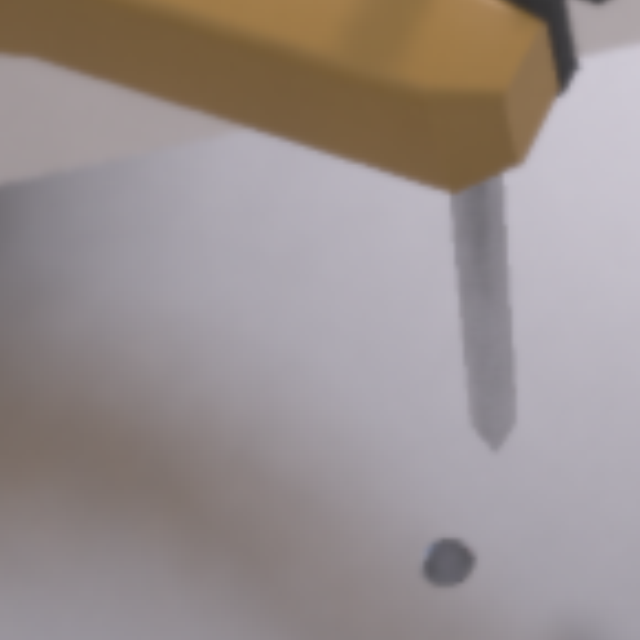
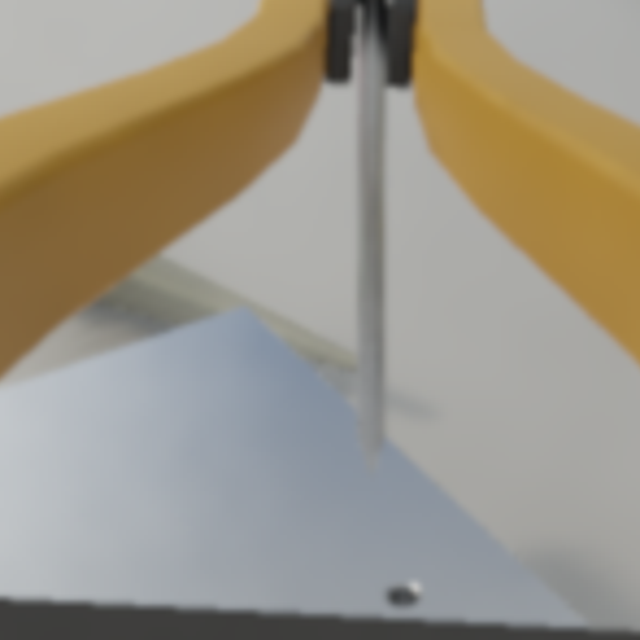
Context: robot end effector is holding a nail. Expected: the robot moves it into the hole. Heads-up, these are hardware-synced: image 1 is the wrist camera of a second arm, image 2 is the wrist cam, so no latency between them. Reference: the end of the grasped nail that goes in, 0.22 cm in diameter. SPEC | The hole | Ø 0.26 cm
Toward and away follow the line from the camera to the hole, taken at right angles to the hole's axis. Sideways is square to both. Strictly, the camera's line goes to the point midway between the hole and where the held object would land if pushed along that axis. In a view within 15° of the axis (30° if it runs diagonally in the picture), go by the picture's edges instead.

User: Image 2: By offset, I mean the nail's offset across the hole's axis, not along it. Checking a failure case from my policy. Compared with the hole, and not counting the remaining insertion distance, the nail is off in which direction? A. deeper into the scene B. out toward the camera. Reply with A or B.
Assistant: A
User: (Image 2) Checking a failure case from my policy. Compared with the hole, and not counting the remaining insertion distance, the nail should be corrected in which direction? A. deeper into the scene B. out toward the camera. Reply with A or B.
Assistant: B
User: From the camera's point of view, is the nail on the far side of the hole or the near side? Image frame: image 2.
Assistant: The far side
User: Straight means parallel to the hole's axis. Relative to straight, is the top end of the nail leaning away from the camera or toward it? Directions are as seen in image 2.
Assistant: It leans 11 degrees away from the camera.
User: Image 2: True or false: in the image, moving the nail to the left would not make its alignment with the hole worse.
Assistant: False
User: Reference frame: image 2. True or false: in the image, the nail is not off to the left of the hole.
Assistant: False
